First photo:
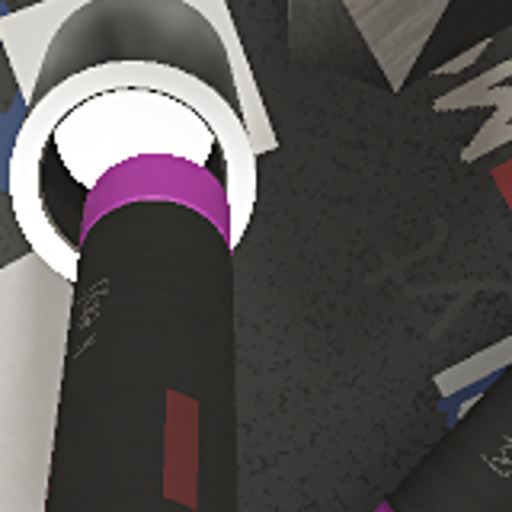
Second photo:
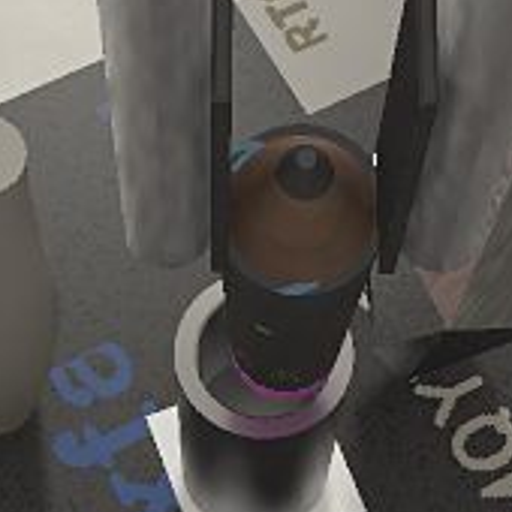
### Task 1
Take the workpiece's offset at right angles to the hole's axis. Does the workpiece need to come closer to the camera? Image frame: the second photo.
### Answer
No.
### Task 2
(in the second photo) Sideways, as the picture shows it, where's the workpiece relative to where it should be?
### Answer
Too far right
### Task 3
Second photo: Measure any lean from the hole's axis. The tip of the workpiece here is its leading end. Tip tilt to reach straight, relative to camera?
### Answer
13.1° toward the camera.
